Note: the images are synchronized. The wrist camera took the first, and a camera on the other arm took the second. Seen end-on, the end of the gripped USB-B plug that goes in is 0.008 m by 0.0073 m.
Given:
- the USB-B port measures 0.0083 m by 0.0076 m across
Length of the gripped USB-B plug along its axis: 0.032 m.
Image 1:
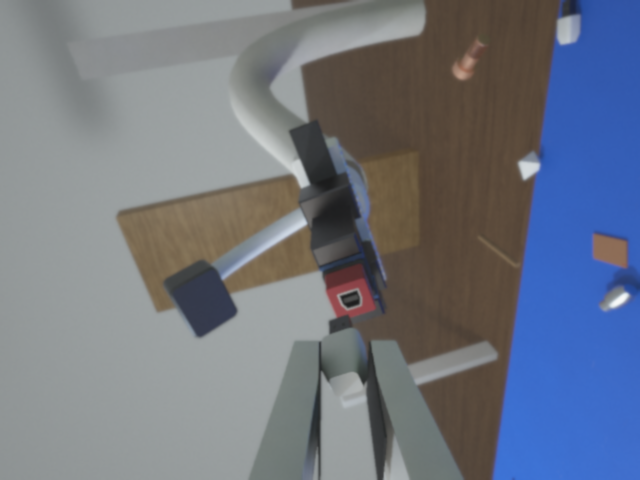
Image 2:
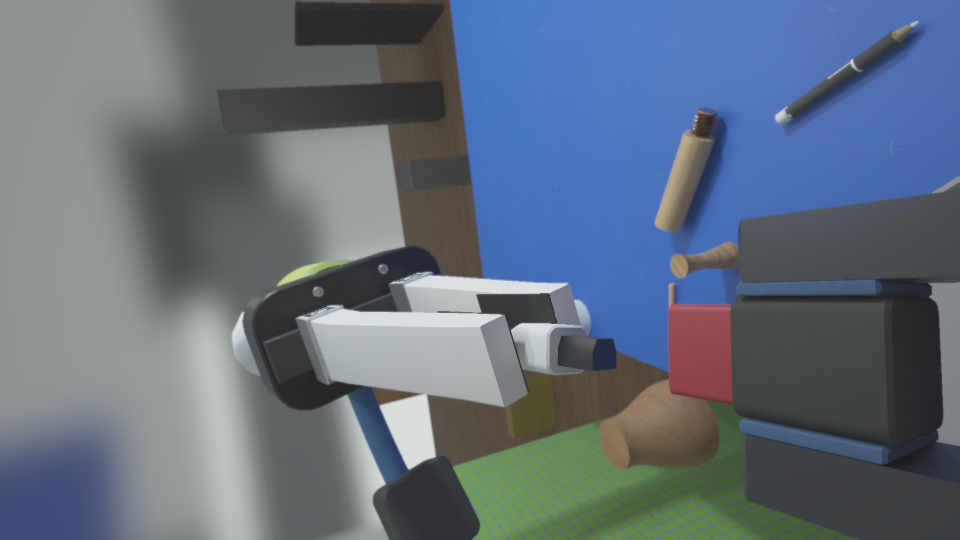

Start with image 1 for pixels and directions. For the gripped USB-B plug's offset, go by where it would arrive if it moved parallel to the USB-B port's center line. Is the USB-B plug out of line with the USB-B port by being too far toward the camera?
Yes
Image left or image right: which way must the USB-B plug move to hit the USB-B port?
Image right
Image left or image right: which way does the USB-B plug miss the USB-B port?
Image left
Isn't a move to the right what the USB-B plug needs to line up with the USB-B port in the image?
Yes
